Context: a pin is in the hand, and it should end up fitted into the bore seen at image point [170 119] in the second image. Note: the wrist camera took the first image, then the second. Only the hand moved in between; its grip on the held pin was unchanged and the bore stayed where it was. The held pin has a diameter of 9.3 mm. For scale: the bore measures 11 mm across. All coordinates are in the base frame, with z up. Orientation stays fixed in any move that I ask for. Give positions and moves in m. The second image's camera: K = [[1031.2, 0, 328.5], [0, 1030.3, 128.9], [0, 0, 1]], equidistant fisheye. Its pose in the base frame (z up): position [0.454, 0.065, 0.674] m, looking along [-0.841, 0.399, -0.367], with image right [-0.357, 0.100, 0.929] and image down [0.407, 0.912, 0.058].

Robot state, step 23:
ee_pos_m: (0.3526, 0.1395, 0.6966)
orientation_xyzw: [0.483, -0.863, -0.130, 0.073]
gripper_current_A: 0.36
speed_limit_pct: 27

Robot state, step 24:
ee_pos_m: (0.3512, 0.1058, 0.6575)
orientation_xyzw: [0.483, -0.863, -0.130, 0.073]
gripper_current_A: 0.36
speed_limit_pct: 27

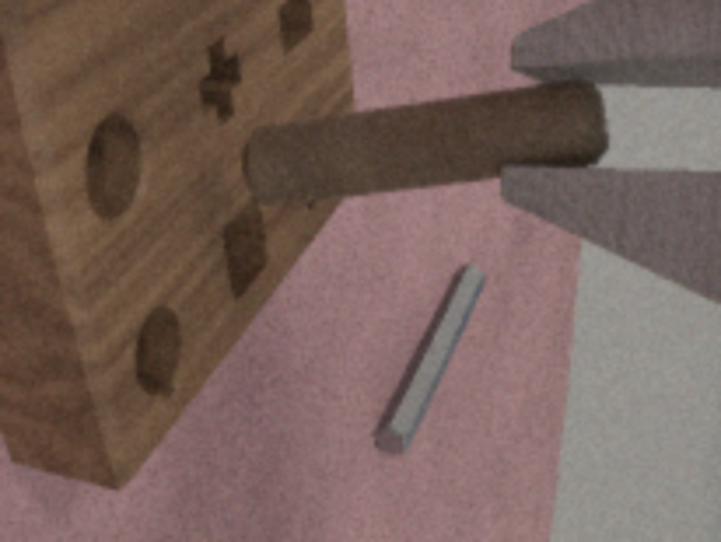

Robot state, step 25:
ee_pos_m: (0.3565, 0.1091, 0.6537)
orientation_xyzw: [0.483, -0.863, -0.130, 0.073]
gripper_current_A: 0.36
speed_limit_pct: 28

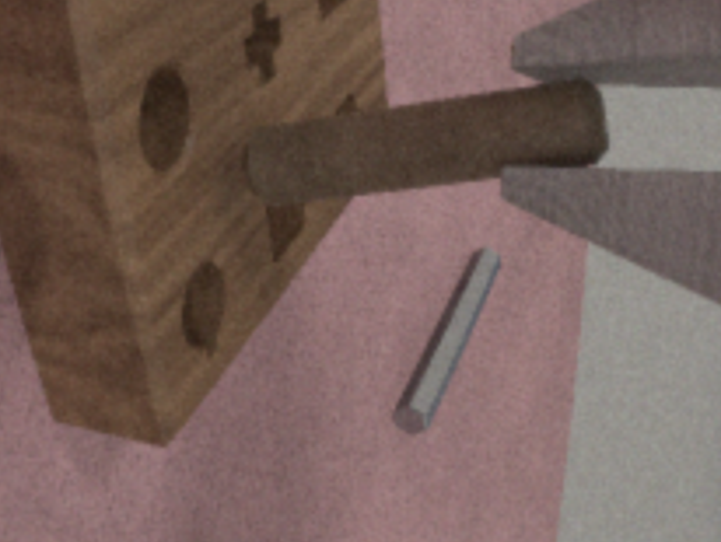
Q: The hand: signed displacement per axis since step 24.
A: (0.0053, 0.0033, -0.0038)

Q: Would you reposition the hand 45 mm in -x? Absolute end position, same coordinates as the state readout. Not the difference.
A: (0.3115, 0.1091, 0.6537)

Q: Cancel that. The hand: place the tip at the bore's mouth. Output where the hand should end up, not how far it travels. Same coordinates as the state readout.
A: (0.3667, 0.0987, 0.6503)
